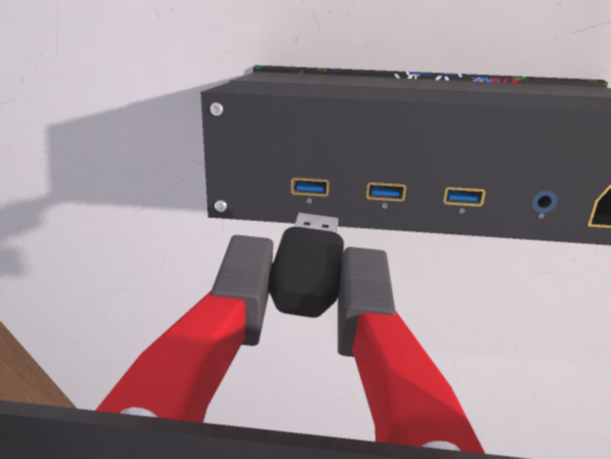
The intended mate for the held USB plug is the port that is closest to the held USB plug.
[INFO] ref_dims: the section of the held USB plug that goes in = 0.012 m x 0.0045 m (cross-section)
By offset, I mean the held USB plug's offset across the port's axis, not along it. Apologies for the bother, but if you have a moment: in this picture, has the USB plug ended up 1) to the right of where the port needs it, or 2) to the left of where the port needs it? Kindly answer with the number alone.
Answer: 1
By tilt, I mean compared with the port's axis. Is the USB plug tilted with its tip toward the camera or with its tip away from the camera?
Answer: It's tilted 9° with its tip toward the camera.
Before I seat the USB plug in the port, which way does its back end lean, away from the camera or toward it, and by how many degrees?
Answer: Away from the camera, by 9 degrees.
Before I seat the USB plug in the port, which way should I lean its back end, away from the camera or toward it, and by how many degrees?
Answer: Toward the camera, by 9 degrees.
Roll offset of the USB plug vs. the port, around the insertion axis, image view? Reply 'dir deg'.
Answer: cw 4
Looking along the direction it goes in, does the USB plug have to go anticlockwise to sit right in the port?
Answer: Yes
